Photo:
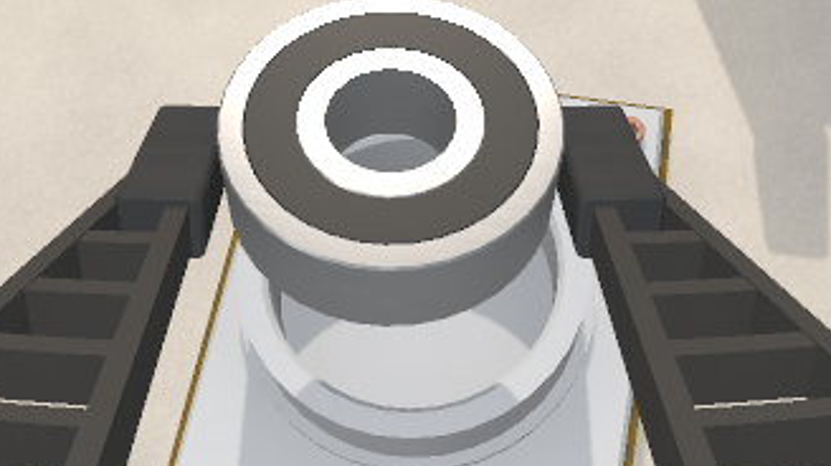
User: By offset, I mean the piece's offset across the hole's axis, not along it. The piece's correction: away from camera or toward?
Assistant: Toward the camera.
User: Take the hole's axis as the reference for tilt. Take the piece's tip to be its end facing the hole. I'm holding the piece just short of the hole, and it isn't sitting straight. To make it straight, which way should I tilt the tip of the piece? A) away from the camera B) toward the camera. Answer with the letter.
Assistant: A
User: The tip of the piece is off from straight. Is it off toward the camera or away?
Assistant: toward
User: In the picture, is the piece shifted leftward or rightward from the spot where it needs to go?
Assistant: It's shifted leftward.
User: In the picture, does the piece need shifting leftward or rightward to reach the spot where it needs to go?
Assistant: It needs shifting rightward.
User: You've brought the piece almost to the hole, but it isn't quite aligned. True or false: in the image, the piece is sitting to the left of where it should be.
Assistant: True
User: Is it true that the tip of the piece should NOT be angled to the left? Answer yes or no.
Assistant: yes
